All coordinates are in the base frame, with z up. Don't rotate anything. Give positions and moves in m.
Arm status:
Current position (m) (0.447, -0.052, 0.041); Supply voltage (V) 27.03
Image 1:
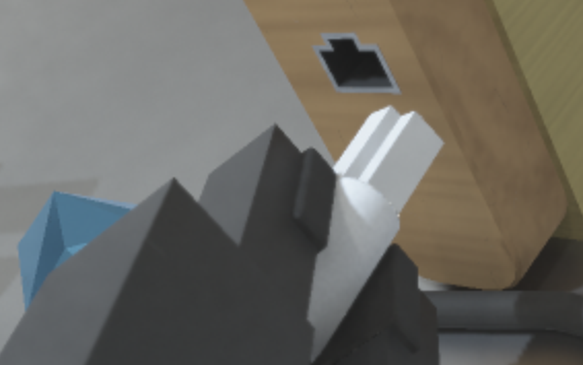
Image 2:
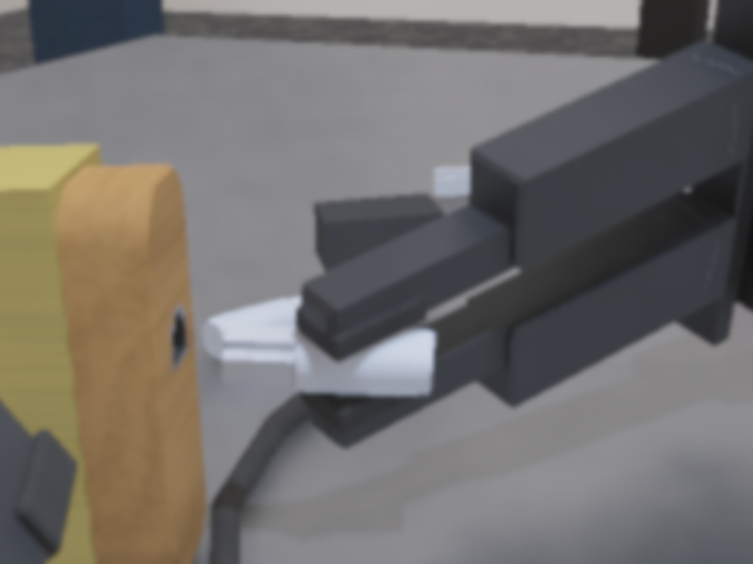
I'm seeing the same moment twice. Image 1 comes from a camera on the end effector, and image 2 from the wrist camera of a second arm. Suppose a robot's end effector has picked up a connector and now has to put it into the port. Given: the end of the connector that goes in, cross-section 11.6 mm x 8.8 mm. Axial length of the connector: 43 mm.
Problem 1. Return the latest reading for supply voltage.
27.03 V
